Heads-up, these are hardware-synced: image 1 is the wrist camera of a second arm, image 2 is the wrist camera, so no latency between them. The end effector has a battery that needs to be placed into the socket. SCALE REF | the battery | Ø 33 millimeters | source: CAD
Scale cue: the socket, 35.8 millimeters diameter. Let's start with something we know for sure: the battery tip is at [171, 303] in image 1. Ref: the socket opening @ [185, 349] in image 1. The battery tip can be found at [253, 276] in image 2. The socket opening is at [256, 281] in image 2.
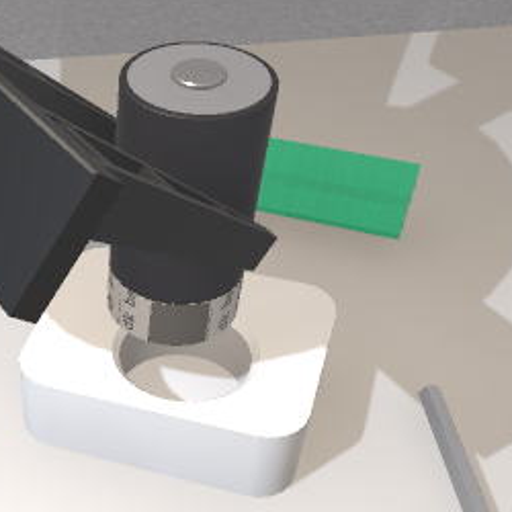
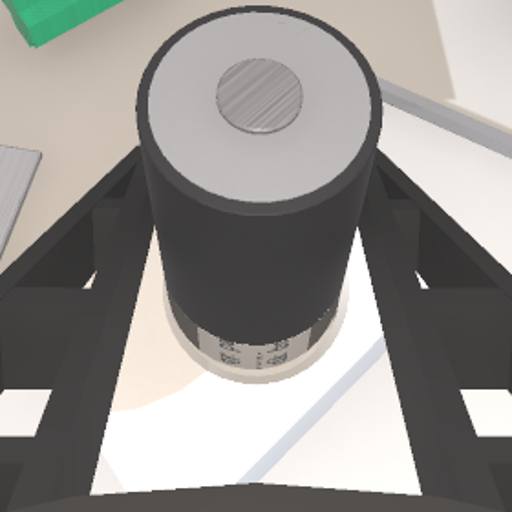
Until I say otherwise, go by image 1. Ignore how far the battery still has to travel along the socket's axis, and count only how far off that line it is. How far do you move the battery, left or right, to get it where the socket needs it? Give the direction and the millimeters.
4.7 mm right
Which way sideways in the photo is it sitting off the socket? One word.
left
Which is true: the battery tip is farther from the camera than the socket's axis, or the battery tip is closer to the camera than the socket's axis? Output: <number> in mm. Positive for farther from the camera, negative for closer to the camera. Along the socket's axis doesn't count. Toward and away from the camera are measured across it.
-3.1
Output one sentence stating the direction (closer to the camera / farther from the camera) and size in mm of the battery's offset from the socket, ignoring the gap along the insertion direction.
The battery is 3.1 mm closer to the camera.
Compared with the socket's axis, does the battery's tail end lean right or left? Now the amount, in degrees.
right, 2°
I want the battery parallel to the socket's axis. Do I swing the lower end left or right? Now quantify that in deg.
right, 2°
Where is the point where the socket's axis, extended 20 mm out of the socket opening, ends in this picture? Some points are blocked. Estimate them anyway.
[191, 292]
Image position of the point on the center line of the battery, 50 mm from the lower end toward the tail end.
[192, 125]
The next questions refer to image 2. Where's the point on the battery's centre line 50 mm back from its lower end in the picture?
[258, 140]
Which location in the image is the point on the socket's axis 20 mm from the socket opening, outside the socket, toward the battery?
[255, 244]
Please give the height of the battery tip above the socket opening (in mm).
18.6 mm
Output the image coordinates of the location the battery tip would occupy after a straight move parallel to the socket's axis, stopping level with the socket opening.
[254, 309]
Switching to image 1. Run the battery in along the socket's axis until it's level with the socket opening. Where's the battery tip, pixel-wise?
[167, 356]
